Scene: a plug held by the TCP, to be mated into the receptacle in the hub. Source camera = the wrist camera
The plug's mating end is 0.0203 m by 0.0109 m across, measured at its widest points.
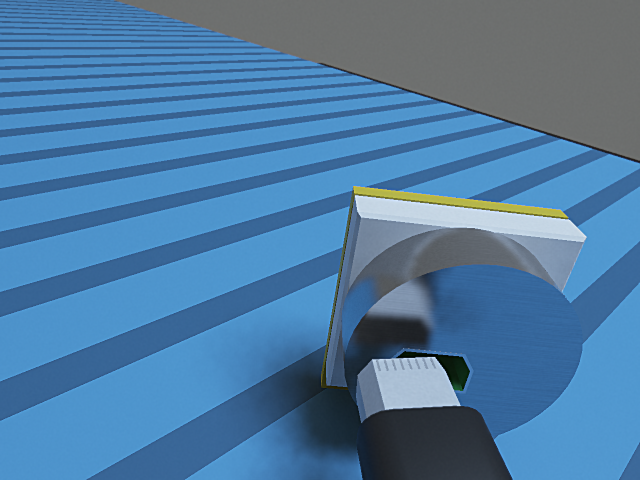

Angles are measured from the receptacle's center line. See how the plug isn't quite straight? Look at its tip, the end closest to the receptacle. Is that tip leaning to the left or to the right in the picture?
Left
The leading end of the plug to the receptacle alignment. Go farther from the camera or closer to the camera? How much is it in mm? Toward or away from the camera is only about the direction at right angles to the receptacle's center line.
farther, 8 mm
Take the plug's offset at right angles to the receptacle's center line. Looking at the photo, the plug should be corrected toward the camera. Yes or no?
No
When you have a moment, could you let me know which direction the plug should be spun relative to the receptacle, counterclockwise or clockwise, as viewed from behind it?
Clockwise
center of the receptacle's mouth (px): (428, 370)
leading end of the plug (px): (401, 376)
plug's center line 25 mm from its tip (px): (432, 471)
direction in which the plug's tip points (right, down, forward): [-0.08, -0.46, 0.88]
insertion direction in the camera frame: [0.00, -0.48, 0.87]
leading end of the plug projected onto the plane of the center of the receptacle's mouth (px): (396, 352)
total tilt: 5°
